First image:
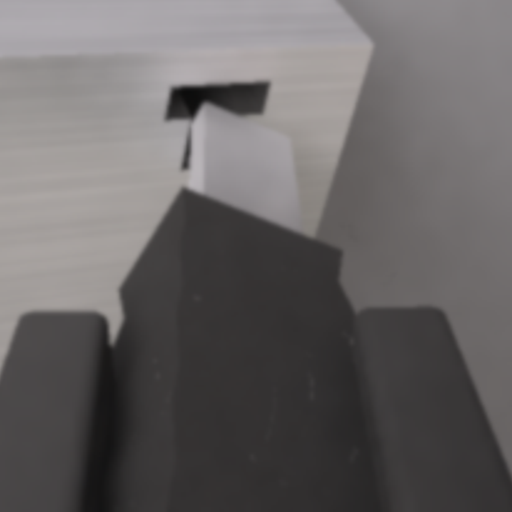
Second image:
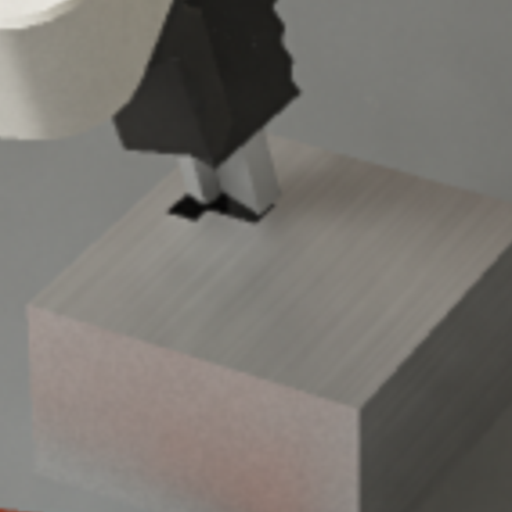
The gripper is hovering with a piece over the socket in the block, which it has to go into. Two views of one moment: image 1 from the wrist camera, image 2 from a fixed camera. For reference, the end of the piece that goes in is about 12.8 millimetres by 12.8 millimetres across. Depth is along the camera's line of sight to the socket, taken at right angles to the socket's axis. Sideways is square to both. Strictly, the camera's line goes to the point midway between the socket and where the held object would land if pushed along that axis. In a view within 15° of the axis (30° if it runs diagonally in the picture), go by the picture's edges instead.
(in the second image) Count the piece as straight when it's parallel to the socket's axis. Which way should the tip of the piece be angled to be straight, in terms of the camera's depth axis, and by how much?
Toward the camera, 16°

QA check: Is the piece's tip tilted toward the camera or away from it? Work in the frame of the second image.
The tip is tilted 16° away from the camera.

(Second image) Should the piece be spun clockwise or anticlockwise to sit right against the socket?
anticlockwise

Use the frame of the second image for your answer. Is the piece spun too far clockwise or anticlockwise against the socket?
clockwise

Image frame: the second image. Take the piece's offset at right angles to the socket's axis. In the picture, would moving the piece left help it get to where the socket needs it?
Yes

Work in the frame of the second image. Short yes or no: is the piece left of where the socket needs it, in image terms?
No

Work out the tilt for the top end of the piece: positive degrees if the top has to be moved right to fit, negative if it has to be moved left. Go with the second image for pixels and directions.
+10°

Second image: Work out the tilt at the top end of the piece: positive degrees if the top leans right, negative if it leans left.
-10°
